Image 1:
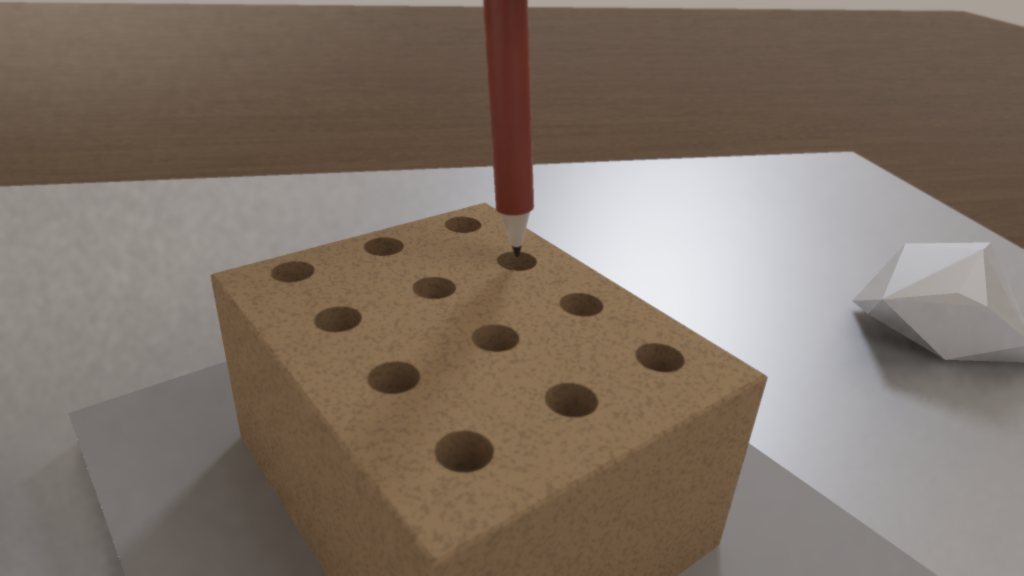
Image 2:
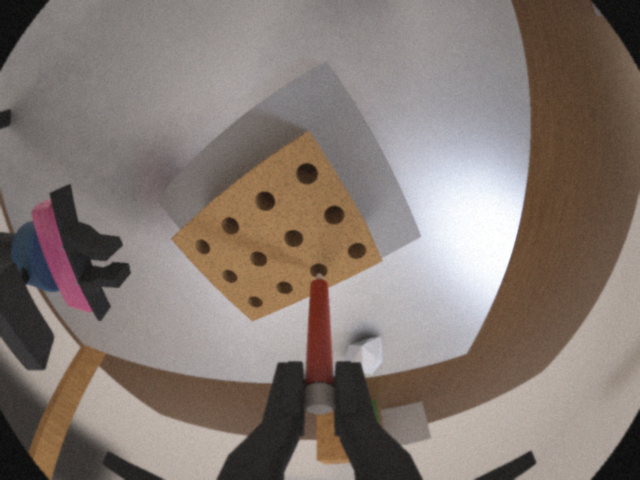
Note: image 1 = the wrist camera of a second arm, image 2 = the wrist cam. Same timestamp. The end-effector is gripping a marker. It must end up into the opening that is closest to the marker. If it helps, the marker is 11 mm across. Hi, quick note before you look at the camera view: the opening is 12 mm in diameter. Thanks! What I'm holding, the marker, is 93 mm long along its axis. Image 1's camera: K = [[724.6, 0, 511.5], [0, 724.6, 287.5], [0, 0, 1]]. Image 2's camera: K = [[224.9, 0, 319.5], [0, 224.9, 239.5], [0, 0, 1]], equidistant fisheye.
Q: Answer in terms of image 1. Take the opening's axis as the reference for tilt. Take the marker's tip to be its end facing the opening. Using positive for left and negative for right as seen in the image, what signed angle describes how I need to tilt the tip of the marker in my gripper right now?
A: 5°
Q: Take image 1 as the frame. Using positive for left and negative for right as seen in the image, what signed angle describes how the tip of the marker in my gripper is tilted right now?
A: -5°
